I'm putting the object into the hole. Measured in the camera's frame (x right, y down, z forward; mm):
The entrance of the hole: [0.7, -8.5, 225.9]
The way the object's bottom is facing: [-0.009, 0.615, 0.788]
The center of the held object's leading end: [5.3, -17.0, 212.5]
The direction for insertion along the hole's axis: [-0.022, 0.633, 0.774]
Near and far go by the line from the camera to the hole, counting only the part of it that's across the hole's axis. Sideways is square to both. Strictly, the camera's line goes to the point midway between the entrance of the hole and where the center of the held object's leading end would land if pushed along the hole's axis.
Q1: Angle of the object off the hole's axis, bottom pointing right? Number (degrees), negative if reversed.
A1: 1
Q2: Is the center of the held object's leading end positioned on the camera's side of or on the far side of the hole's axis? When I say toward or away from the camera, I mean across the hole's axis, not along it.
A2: Camera's side
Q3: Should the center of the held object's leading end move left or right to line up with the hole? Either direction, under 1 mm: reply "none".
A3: Left
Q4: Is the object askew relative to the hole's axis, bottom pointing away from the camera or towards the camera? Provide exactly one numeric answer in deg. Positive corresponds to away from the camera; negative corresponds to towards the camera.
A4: 1
